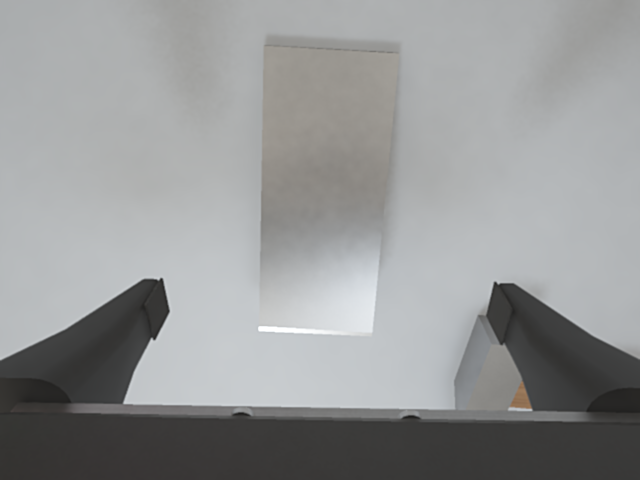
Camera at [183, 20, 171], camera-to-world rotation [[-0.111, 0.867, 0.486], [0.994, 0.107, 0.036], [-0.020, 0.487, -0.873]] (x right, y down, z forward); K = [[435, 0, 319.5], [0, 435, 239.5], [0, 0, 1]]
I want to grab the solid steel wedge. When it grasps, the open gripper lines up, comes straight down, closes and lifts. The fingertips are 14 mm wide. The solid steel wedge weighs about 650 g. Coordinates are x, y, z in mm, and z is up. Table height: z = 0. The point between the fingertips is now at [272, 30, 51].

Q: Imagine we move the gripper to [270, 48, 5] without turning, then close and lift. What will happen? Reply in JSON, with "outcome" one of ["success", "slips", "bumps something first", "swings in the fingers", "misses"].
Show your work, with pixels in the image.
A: Open fingertips: [241, 232] and [496, 234]
Their height above the table: 5 mm
Way in: clear.
The fingers overlap it by 17 mm from their tips.
Width at the pads: 47 mm
Once gripped, the pads press on it head-on.
Weight: about 650 g
Center of mass: [321, 230], 3 mm horizontally from the middle of where it's gripped
The pads can hold that.
Answer: {"outcome": "success"}

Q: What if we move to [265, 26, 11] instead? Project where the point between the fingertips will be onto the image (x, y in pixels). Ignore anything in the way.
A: [319, 225]

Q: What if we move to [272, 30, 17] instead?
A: [327, 246]

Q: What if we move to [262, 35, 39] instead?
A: [345, 254]
